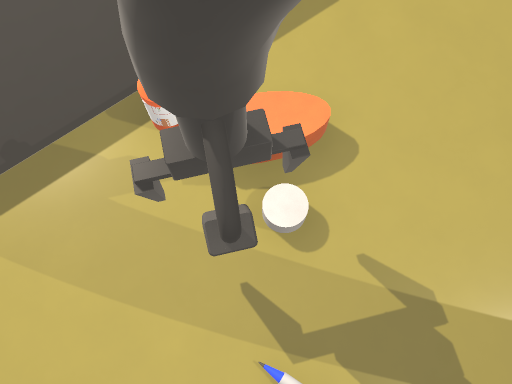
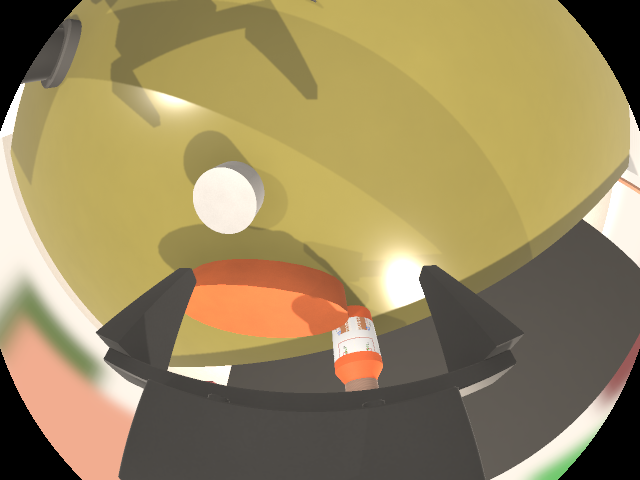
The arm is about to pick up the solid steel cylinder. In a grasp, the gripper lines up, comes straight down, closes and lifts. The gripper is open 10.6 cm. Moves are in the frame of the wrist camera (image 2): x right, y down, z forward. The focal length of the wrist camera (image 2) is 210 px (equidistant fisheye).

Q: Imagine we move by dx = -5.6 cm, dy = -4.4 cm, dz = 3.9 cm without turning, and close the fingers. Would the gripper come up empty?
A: No.
